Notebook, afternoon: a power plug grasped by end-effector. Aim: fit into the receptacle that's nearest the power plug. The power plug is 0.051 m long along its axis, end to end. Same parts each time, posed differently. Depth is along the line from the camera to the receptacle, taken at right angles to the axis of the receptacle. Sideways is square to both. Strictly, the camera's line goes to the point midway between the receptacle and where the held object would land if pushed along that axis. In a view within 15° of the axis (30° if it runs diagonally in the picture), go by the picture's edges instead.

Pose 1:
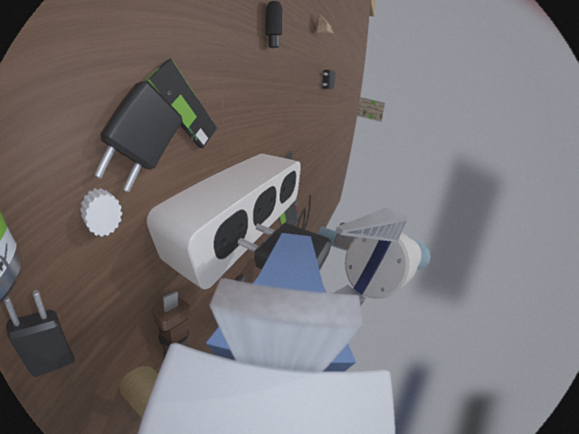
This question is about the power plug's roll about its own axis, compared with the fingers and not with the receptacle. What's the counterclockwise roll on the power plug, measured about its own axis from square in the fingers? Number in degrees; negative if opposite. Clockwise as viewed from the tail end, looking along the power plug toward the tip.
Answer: -1
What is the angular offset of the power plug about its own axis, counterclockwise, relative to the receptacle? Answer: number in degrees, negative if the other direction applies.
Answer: -1

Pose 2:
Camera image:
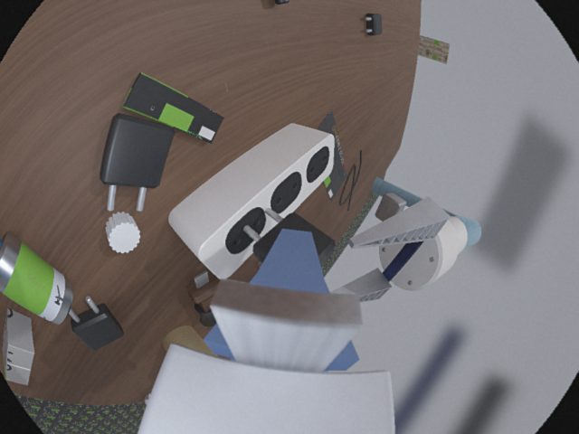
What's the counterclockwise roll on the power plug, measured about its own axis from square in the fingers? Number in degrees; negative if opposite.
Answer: +19
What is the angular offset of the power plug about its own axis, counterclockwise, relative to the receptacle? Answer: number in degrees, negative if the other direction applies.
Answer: -1

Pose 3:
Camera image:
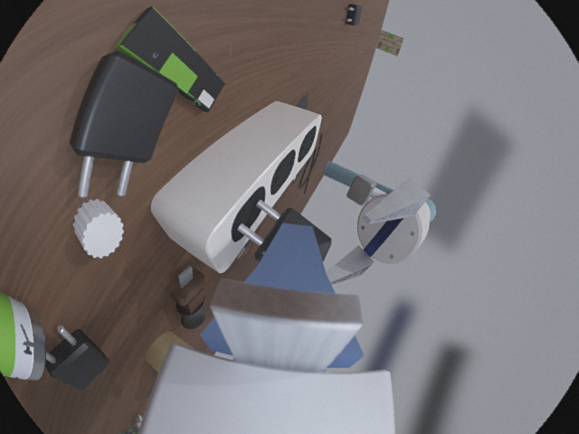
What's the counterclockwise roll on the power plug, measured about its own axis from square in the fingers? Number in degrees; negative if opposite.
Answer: +23
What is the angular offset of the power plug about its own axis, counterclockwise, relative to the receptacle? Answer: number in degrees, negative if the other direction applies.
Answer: +1

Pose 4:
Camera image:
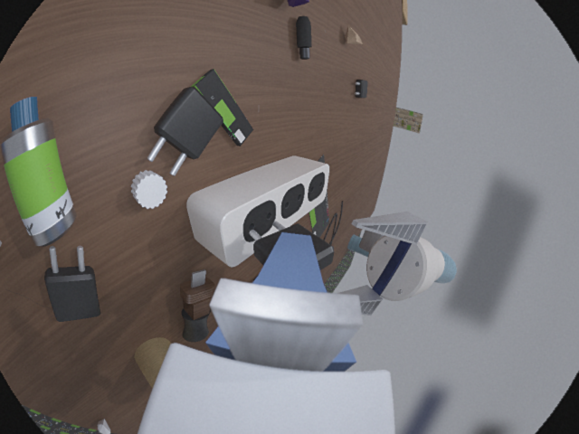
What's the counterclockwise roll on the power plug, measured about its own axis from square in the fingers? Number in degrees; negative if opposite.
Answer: +1
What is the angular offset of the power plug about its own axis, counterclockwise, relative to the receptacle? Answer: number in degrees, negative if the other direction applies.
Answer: 0

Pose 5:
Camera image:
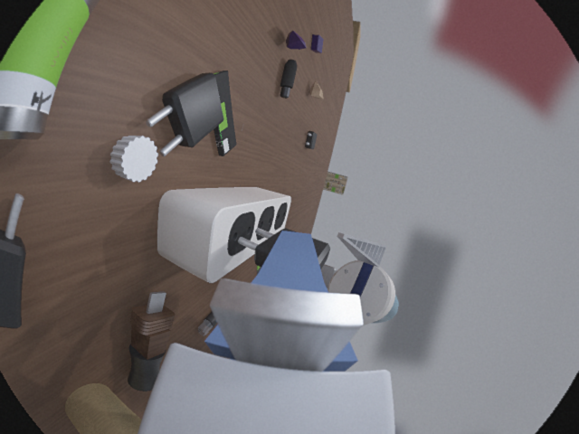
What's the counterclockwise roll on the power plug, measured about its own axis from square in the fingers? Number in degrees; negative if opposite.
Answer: -14
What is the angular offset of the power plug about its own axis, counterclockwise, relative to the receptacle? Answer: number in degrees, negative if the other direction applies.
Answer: +9

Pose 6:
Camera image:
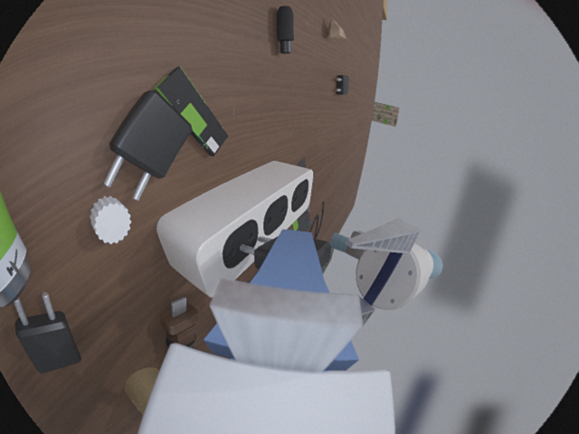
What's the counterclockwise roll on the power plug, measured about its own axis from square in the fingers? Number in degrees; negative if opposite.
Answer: -14
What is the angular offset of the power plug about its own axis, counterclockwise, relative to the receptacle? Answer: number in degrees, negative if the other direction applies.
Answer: -14

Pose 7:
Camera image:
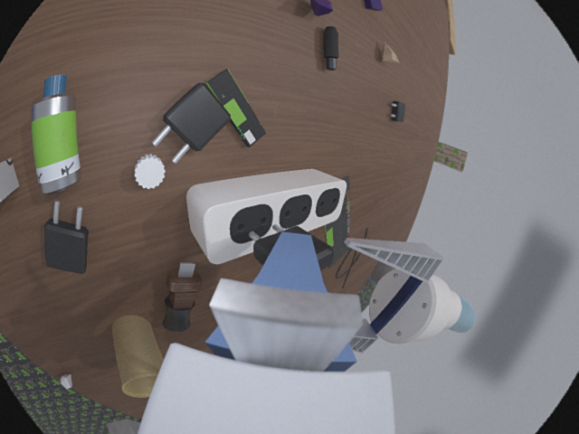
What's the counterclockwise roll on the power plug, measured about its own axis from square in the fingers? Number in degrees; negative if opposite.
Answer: -3
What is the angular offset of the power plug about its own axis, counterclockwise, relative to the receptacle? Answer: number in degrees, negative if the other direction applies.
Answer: +2

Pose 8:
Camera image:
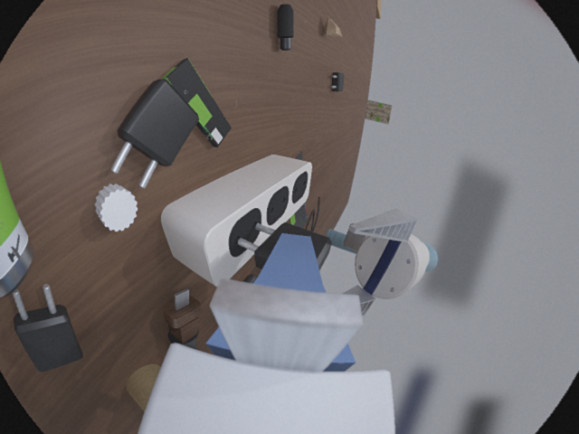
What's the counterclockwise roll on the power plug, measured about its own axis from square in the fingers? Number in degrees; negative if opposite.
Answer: 0
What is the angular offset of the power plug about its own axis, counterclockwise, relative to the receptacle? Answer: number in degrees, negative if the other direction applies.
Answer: 0
